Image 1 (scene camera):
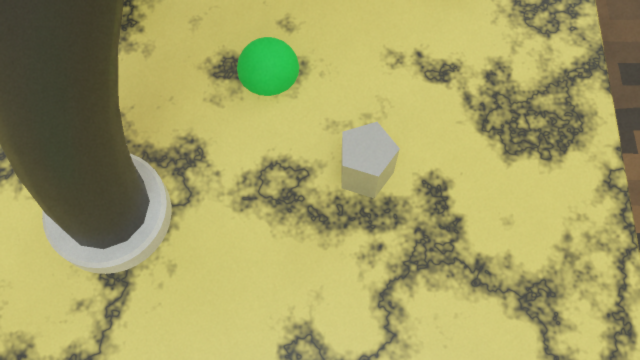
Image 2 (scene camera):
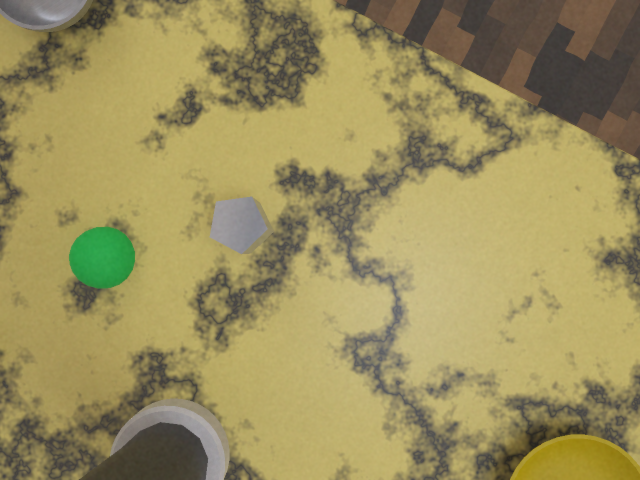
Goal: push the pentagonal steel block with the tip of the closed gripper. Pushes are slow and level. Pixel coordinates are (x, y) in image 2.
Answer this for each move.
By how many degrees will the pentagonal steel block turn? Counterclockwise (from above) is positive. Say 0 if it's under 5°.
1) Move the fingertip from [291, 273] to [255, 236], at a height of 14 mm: 0
